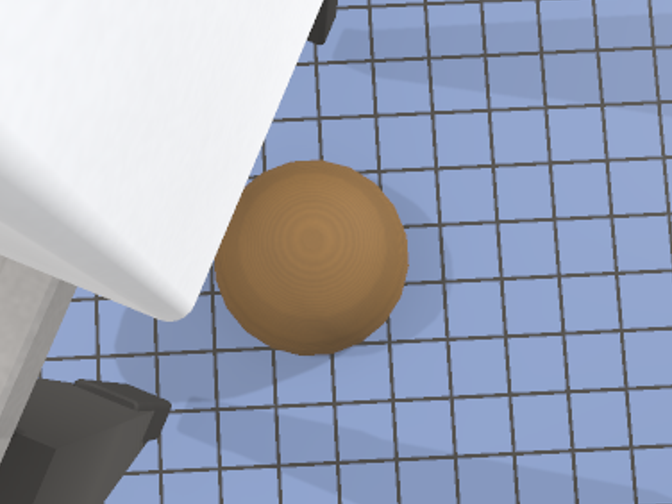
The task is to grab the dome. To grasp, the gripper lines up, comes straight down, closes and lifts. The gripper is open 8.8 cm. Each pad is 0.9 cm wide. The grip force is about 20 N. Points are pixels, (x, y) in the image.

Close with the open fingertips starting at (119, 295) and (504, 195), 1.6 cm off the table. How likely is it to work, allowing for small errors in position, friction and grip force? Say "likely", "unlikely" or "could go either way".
unlikely
